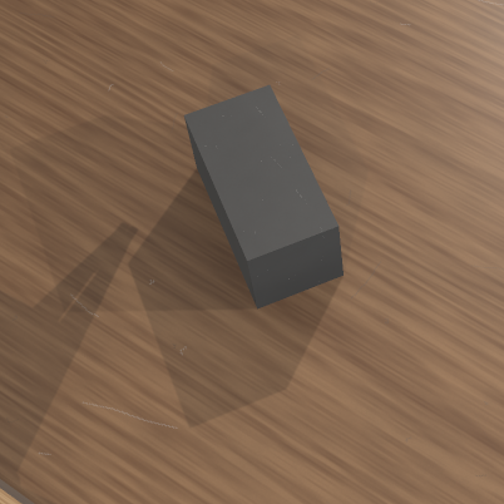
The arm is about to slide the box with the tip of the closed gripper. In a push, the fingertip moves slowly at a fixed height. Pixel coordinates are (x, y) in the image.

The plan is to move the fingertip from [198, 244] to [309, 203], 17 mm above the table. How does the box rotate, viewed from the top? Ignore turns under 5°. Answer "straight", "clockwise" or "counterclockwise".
counterclockwise
